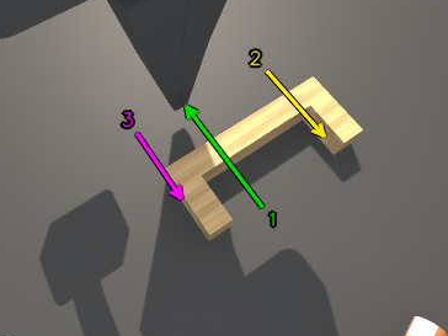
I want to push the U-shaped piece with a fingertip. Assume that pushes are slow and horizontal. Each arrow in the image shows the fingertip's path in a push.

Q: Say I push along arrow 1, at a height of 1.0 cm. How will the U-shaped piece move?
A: It slides, and turns clockwise by about 40° (seen from above).
